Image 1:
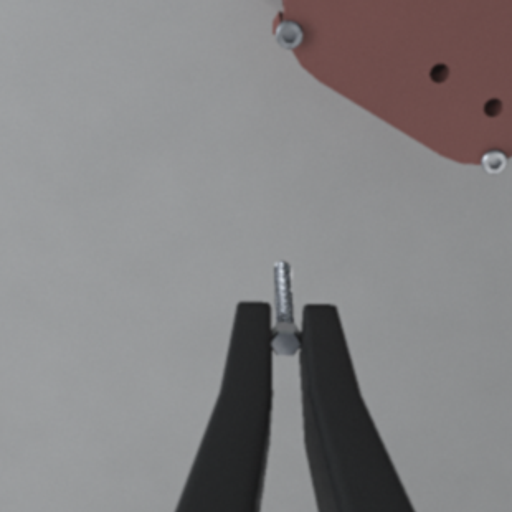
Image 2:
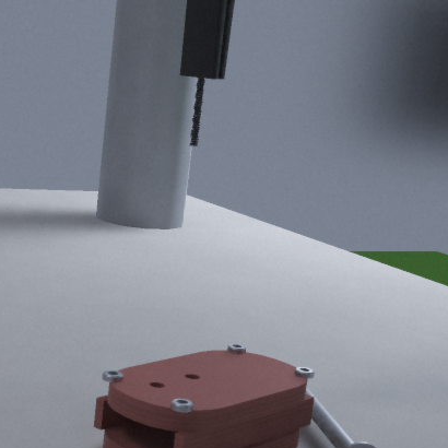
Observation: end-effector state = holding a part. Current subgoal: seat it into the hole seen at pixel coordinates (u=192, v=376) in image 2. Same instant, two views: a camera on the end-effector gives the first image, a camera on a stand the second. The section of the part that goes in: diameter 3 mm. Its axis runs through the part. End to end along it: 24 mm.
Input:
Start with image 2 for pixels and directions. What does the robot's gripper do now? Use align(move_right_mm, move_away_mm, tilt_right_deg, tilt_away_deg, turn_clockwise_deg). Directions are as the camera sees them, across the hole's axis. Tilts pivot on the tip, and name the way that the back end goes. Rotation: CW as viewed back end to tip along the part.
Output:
align(7.6, -37.1, 0, 0, 0)
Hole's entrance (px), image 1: (439, 73)
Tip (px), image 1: (282, 268)
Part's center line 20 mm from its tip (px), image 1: (285, 330)
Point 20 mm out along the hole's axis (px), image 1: (454, 106)
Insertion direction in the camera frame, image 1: [-0.01, -0.58, 0.82]
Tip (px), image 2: (193, 146)
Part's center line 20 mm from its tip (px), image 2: (200, 81)
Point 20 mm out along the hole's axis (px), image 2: (200, 310)
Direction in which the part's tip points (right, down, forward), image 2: [-0.10, 0.97, 0.21]
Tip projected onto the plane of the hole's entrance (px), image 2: (171, 338)
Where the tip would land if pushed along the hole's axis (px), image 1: (276, 130)
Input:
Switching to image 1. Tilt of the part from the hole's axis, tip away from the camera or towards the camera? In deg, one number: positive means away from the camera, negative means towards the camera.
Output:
0
